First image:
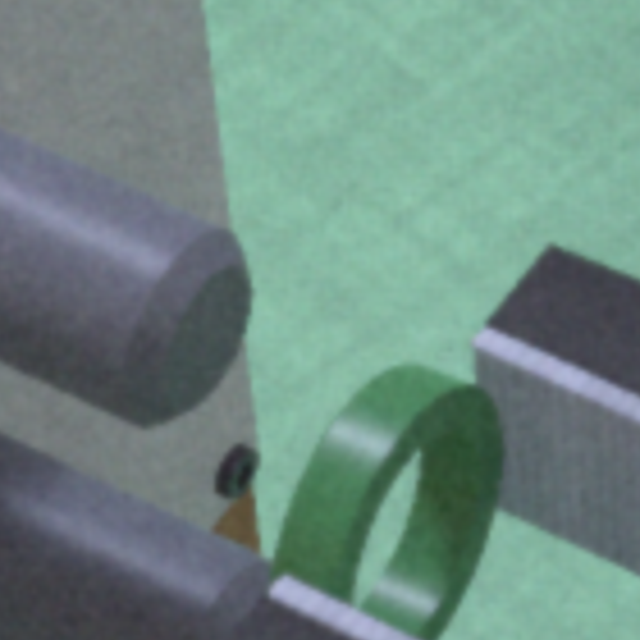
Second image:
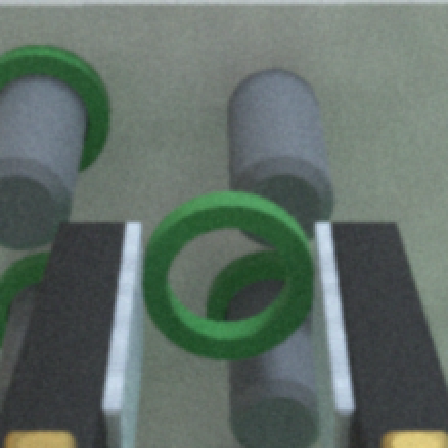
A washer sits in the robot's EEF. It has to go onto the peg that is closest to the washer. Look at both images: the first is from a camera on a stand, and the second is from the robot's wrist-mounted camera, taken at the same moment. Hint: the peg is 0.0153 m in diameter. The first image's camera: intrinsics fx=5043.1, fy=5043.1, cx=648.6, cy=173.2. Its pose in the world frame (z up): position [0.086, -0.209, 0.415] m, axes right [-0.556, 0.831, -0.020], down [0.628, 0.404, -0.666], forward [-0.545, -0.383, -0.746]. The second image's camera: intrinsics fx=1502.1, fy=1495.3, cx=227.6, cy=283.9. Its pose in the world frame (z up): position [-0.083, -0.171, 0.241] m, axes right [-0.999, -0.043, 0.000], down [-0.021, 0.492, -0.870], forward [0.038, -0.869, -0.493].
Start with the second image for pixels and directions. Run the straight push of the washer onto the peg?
No. Tilt the washer's tail end 3° farther from the camera, pivoting on its leading end. Move the washer 8 mm right. Then push it straight on.
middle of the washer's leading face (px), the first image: (356, 519)
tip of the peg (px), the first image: (207, 339)
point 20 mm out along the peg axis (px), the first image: (448, 449)
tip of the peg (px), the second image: (282, 209)
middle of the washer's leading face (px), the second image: (227, 269)
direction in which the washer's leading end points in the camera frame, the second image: [-0.03, -0.45, 0.89]
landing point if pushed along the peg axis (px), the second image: (226, 209)
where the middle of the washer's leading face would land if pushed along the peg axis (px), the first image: (142, 418)
